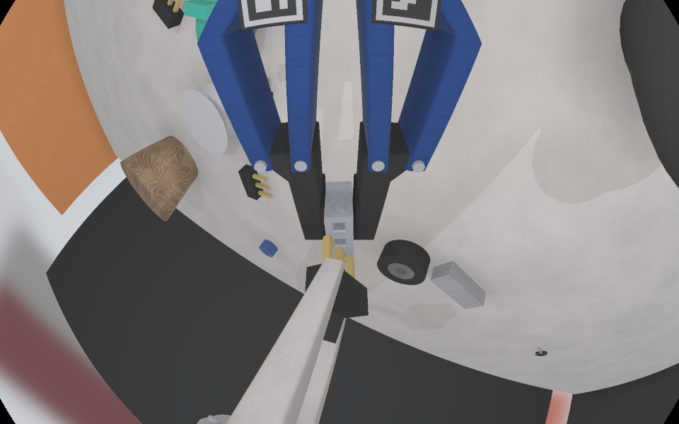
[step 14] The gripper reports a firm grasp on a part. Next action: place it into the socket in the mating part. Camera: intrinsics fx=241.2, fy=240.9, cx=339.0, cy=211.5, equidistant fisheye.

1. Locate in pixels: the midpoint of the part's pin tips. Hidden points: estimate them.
(339, 248)
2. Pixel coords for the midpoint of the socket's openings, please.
(340, 242)
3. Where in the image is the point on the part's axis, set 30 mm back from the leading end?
(340, 305)
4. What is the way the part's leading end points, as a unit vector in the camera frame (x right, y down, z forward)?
[0.00, -0.79, 0.61]
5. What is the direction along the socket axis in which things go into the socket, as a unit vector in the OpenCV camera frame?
[0.00, -0.71, 0.71]
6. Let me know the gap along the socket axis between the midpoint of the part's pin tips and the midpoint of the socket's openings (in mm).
3 mm
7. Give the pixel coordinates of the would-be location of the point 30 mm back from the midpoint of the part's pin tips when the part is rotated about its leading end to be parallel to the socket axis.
(339, 302)
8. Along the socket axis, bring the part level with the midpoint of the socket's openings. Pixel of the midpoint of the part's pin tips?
(340, 242)
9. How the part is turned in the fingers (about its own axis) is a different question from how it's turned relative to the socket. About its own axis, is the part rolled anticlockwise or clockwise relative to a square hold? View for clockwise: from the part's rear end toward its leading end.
anticlockwise
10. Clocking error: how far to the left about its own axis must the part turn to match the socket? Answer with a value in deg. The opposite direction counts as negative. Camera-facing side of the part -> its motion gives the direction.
-25
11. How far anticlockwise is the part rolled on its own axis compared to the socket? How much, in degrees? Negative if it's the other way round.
25
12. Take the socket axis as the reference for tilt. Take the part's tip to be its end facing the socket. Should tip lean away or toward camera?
away
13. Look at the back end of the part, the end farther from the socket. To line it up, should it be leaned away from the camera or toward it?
Toward it
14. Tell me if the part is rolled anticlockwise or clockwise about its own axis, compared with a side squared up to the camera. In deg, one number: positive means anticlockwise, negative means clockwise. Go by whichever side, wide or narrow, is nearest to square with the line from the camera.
27
